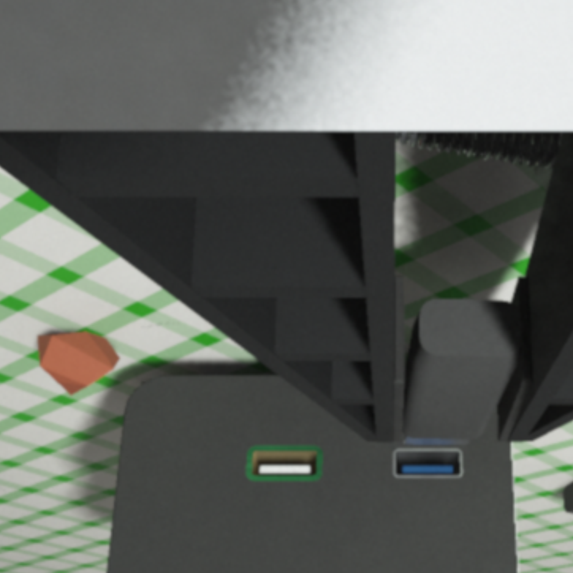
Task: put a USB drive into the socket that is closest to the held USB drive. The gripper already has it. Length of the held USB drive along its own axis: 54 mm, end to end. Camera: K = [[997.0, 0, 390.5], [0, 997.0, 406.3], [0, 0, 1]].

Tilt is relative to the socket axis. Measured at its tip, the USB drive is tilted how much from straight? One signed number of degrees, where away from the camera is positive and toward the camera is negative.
+5.3°
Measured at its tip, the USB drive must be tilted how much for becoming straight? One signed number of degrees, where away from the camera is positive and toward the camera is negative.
-5.3°
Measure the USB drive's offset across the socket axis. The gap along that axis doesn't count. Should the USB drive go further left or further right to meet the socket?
left
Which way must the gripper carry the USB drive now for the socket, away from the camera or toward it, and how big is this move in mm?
Toward the camera, 3 mm.
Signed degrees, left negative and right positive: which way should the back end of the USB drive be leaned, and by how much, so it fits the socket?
-3.2°
